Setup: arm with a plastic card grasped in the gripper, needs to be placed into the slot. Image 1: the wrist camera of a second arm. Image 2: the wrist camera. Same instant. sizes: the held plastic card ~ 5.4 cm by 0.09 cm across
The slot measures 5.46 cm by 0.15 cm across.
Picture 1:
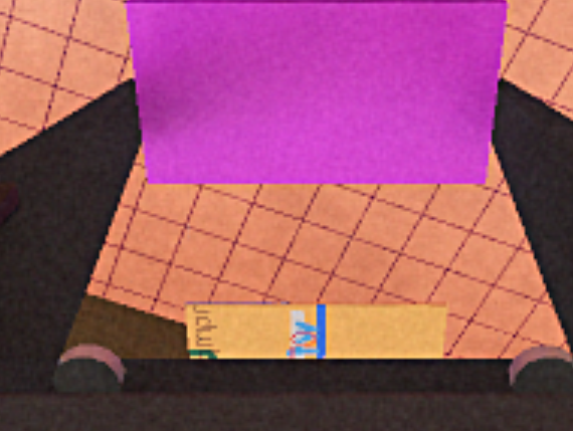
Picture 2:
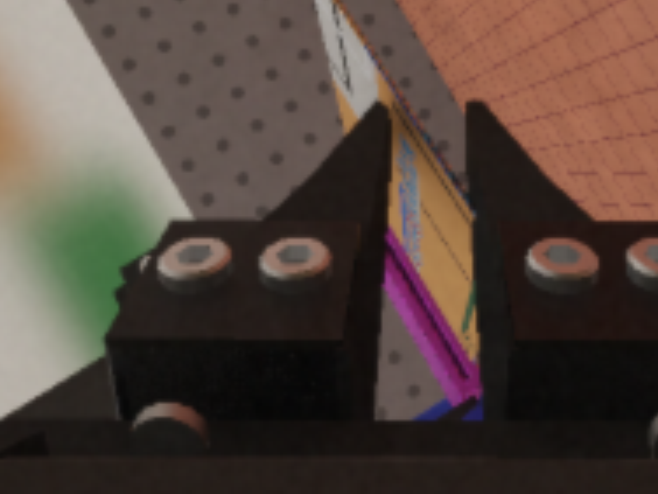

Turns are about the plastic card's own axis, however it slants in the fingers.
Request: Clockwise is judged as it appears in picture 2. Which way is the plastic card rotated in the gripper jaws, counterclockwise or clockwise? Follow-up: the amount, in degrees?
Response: counterclockwise, 31°

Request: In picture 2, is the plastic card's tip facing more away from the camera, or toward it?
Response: away

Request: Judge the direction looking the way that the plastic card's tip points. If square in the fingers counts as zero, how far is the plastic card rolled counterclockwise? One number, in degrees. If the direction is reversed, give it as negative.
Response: 31

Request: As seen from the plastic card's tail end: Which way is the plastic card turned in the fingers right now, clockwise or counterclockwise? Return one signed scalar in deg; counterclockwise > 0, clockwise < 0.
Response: 31
